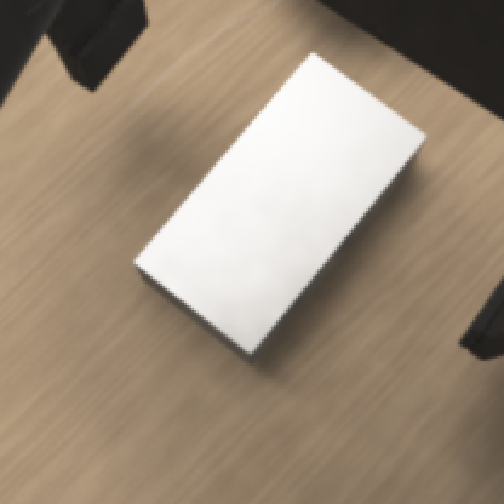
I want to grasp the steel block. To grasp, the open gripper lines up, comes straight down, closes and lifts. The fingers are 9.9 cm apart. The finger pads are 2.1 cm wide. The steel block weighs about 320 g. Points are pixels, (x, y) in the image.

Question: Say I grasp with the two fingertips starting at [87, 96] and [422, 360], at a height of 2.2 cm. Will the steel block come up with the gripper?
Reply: No.
